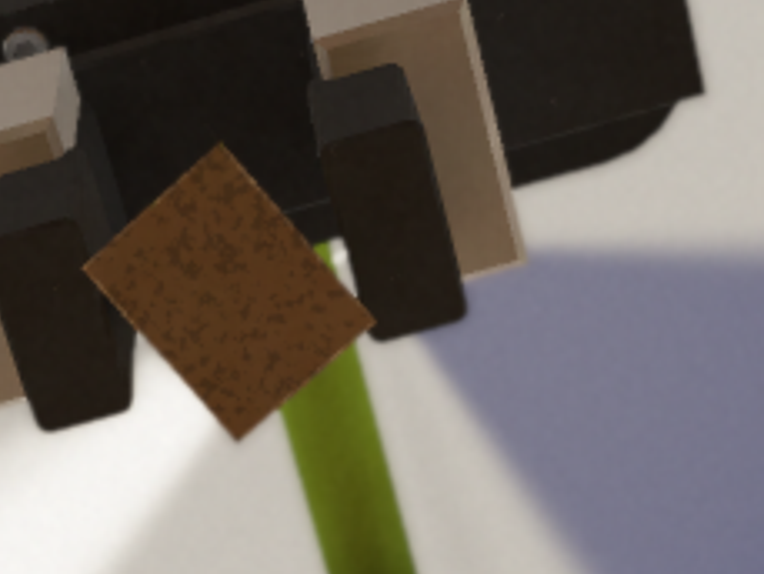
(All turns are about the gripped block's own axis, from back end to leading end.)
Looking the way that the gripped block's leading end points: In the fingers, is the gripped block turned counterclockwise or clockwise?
Clockwise
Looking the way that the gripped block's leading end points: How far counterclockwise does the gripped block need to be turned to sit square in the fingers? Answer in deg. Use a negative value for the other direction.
26
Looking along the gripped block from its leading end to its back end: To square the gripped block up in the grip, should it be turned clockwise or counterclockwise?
Clockwise
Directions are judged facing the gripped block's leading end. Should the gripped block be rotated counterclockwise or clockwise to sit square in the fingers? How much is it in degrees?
26° clockwise
